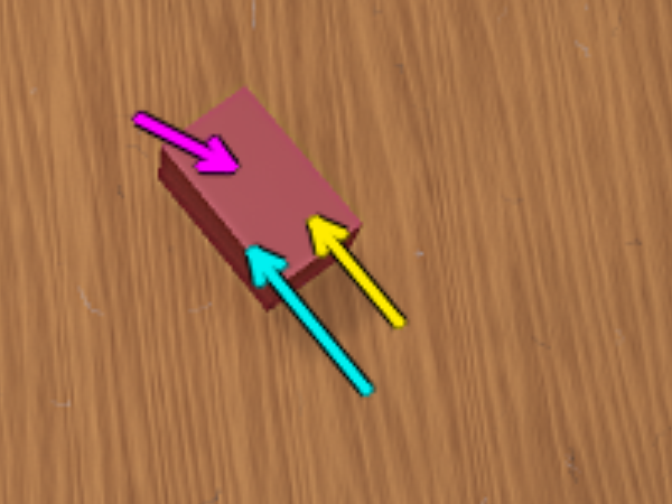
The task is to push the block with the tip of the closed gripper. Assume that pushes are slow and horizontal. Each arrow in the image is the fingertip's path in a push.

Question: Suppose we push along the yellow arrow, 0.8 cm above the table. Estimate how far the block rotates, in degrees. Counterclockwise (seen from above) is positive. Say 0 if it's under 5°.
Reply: 13
